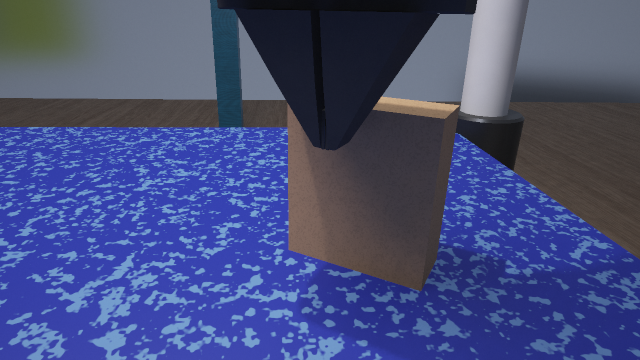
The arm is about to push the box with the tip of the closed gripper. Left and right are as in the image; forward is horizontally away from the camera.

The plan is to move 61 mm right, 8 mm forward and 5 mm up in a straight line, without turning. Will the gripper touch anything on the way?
Yes.
